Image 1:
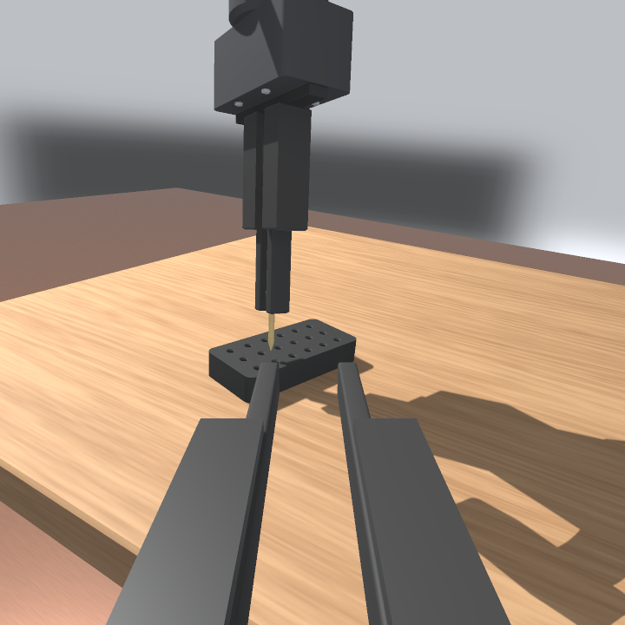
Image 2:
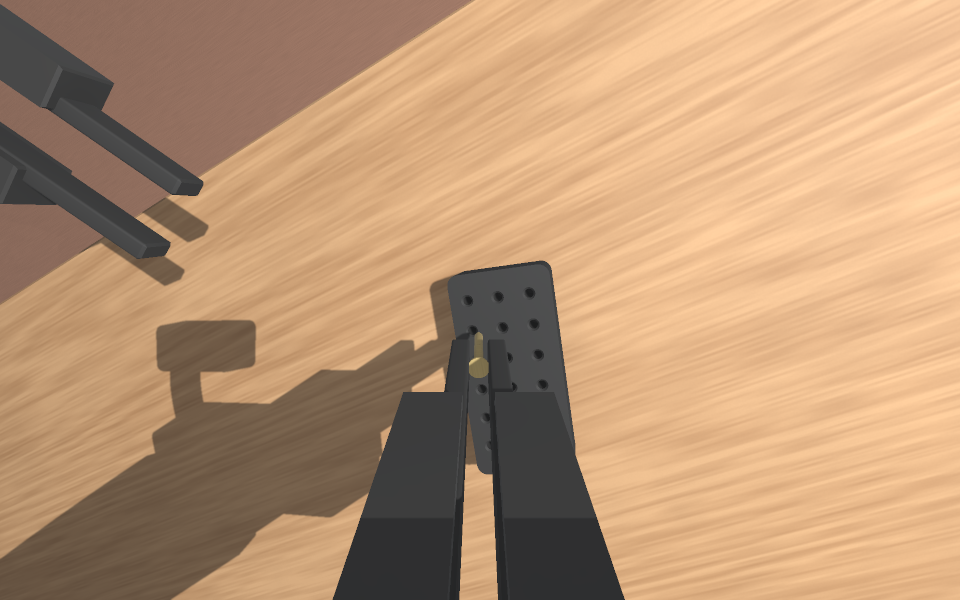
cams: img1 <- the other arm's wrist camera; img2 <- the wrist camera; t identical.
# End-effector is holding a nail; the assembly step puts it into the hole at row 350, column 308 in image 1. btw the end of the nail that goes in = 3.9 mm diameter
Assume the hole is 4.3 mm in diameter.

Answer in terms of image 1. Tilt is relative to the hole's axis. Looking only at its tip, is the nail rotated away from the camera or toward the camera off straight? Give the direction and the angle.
Toward the camera, 13°
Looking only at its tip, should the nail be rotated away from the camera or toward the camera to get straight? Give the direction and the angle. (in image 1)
Away from the camera, 13°
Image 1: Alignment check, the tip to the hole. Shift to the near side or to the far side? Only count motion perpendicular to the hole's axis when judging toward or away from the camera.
far side
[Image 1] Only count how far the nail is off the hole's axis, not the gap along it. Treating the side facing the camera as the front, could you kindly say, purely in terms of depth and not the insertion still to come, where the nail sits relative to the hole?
In front of it
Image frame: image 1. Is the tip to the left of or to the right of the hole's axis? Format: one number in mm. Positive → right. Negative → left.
-25.5
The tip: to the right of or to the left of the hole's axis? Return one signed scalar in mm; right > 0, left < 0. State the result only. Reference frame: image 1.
-25.5
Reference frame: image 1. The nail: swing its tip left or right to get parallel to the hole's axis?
left
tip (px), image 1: (270, 350)
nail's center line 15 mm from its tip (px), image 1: (271, 328)
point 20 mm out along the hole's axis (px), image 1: (310, 324)
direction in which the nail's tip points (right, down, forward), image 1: [-0.03, 0.99, 0.15]
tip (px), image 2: (478, 332)
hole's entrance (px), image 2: (481, 389)
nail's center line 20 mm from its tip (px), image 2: (478, 348)
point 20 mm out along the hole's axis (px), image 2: (472, 406)
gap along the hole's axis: 6.2 mm
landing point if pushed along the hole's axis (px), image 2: (481, 329)
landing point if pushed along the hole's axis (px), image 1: (270, 359)
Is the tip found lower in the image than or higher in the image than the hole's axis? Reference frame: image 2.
higher
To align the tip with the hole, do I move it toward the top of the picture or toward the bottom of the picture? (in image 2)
down
